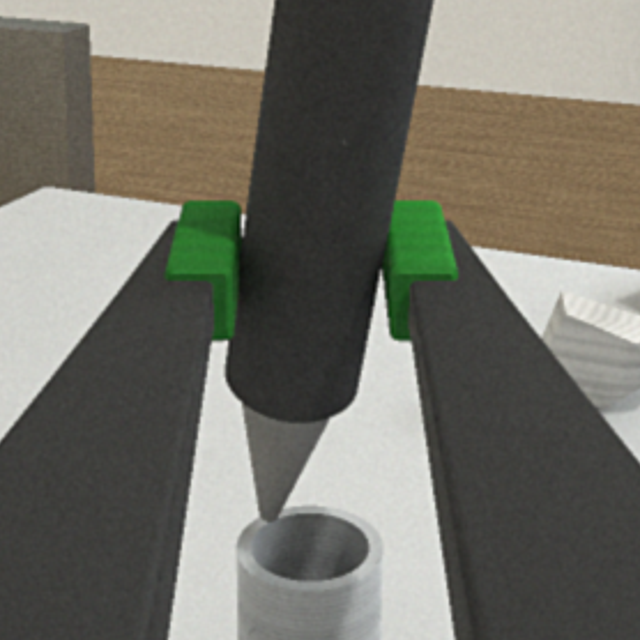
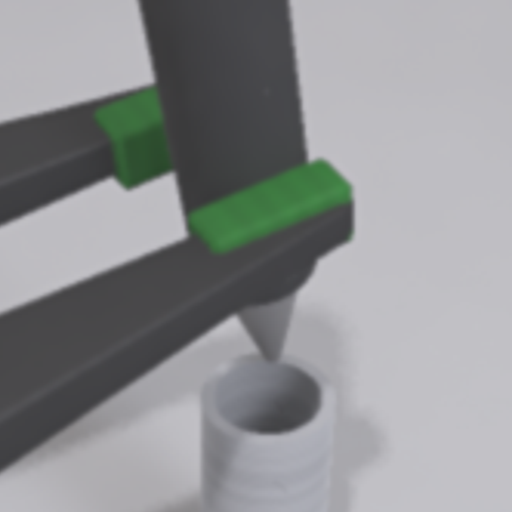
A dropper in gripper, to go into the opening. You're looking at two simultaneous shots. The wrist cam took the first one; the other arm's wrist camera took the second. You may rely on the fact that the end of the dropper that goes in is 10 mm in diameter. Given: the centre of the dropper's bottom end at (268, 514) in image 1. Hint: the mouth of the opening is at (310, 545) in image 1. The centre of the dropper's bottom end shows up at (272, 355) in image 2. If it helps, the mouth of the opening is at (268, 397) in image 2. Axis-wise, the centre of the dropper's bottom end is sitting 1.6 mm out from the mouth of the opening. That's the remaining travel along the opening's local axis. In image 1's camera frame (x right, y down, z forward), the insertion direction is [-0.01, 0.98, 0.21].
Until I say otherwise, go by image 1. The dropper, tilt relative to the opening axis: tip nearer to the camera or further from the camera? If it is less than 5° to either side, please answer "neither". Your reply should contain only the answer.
Further
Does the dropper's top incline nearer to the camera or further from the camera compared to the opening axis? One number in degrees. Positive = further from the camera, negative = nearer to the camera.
-13
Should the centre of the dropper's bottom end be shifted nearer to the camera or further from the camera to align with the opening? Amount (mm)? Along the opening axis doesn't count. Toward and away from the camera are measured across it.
3 mm nearer
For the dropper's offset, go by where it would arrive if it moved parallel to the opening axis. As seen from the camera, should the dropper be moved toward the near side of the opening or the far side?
near
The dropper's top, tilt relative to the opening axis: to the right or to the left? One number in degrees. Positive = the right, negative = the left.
7
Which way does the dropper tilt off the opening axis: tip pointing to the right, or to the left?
Left
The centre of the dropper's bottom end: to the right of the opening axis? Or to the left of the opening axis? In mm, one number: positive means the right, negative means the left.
-4
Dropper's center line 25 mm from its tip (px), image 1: (302, 313)
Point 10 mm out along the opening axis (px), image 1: (310, 453)
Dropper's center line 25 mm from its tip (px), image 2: (248, 208)
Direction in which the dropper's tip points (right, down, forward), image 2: [0.14, 0.50, 0.86]
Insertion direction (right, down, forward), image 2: [0.01, 0.69, 0.73]
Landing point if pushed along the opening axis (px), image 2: (271, 365)
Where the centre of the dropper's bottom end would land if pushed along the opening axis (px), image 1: (268, 528)
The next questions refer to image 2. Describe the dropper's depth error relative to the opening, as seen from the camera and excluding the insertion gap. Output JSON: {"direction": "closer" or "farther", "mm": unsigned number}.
{"direction": "farther", "mm": 5}
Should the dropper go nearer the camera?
Yes
